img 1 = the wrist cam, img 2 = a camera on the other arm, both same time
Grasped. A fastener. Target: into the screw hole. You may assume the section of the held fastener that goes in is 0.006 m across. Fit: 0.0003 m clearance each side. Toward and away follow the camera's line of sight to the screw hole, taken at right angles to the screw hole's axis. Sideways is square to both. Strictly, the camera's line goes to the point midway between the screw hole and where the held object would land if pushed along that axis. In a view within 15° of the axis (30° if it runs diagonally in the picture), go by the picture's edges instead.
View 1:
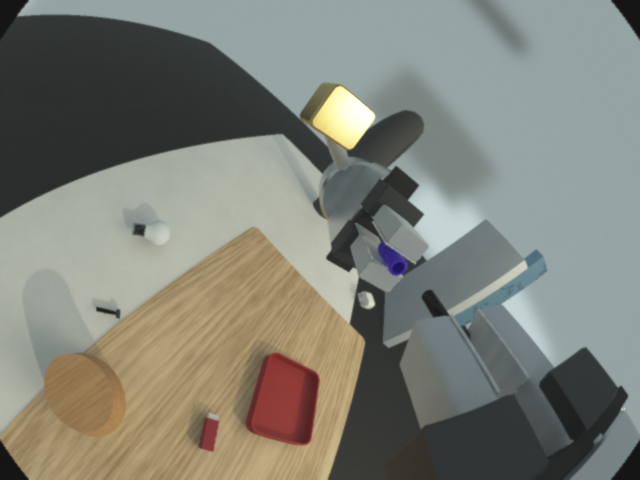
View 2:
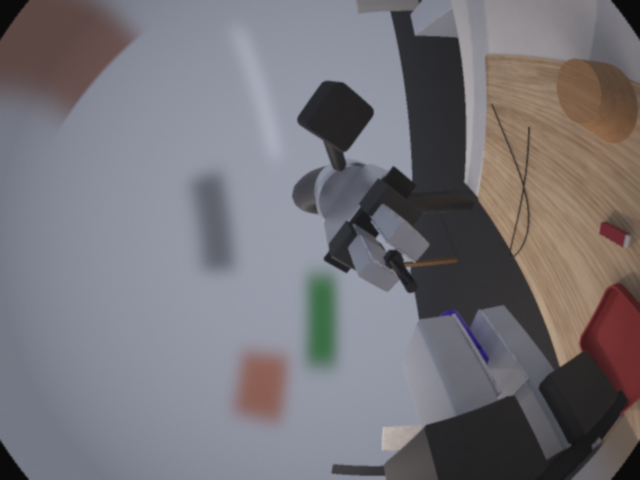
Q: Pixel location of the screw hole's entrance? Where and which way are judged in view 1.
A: (398, 268)
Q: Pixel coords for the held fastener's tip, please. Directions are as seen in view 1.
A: (427, 294)
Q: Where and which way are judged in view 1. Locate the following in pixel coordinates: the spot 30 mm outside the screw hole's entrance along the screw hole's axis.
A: (421, 306)
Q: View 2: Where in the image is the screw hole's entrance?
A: (446, 319)
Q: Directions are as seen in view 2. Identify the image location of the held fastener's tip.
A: (412, 288)
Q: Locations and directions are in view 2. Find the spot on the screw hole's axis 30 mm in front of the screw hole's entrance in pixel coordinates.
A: (416, 274)
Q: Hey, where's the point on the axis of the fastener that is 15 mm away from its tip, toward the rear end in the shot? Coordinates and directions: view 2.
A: (400, 270)
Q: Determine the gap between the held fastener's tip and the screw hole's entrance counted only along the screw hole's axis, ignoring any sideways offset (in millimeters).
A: 25
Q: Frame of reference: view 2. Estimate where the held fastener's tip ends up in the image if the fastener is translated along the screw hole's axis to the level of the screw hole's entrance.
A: (435, 327)
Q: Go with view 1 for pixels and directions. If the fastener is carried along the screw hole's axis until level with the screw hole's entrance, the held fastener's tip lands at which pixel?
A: (407, 265)
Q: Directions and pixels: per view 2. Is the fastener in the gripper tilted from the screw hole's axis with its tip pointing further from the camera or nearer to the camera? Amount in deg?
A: 0 deg
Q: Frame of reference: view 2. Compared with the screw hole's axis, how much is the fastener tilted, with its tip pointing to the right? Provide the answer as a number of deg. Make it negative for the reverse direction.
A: 0
